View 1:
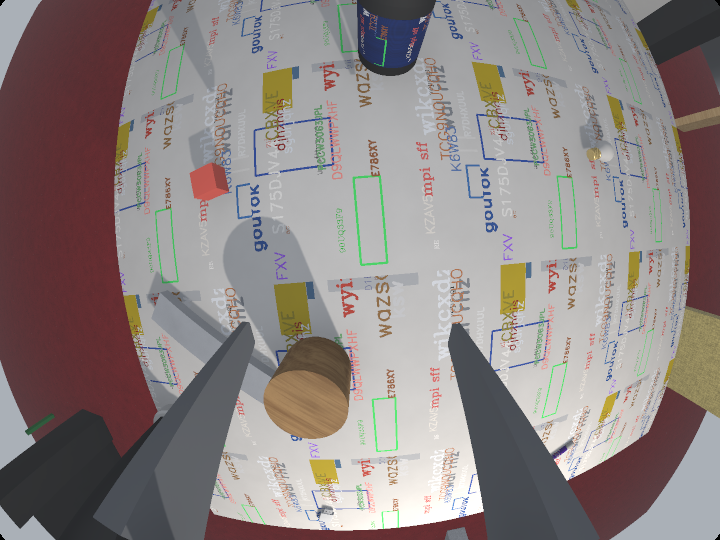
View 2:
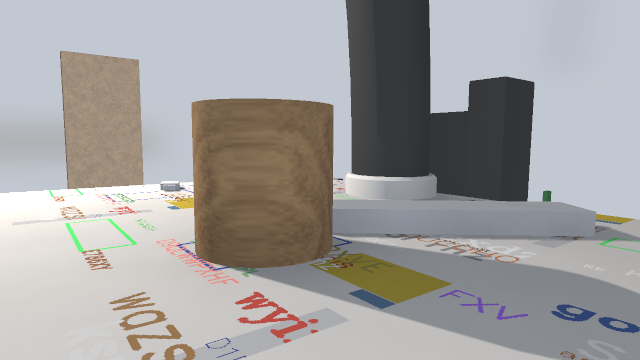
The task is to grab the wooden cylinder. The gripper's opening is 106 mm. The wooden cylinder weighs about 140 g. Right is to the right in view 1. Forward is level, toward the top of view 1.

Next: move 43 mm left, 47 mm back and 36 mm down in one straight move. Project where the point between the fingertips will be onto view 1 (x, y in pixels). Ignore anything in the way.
(291, 377)

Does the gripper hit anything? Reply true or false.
false
